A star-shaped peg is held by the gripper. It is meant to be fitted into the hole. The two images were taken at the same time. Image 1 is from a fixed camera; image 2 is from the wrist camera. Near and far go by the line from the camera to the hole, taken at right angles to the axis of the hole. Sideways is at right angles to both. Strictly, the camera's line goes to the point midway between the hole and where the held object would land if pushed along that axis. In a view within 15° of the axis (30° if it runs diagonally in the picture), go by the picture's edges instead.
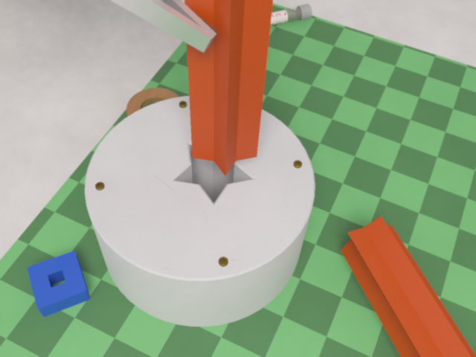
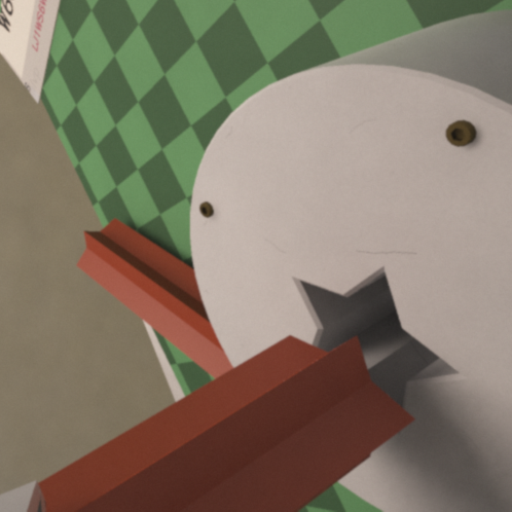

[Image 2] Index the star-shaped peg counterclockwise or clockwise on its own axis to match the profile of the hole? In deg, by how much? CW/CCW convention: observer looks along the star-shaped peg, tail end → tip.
0°
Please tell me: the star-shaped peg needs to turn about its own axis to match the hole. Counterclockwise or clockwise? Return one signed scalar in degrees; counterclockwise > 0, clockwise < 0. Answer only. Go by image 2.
0
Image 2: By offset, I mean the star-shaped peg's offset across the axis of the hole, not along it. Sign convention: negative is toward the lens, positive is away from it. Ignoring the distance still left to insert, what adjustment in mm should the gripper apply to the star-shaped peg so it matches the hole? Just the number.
-5.0
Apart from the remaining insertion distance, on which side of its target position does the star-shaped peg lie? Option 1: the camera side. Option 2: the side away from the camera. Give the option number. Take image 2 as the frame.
2
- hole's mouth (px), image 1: (213, 168)
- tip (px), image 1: (224, 150)
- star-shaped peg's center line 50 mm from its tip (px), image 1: (226, 78)
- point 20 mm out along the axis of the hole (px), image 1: (213, 143)
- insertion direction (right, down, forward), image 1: [-0.03, 0.59, 0.80]
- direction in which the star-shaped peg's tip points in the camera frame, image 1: [-0.03, 0.59, 0.81]
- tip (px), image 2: (345, 388)
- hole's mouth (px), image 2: (363, 344)
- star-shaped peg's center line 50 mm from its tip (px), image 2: (185, 495)
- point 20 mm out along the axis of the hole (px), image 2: (306, 380)
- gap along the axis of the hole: 8.6 mm
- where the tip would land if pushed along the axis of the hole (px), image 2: (368, 372)
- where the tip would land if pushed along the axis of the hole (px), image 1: (224, 160)
